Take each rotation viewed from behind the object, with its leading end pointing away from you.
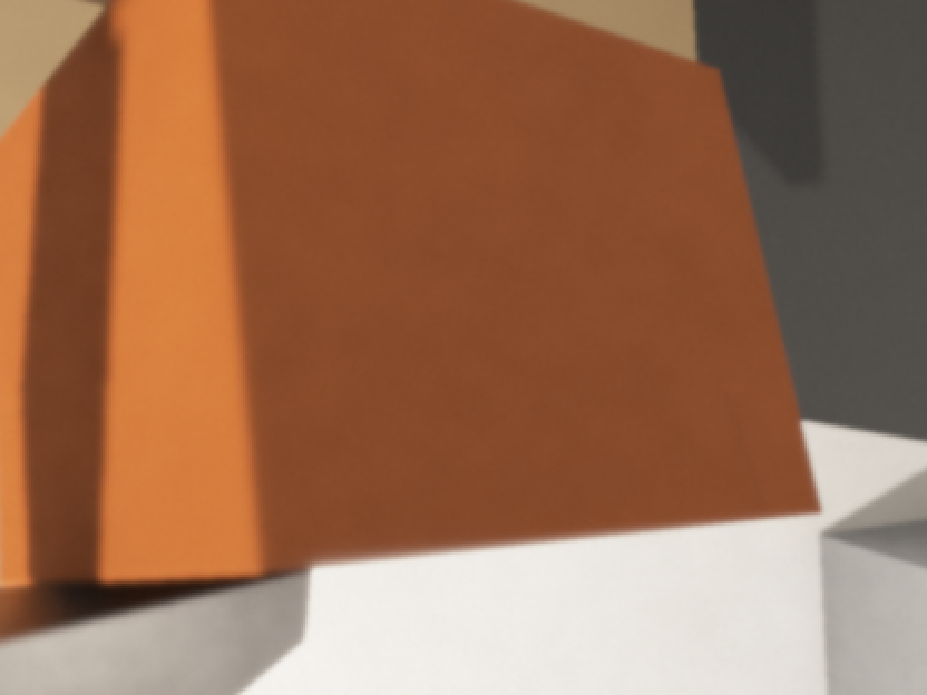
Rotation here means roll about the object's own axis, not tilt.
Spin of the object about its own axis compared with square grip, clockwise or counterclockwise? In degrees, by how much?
Counterclockwise, 17°
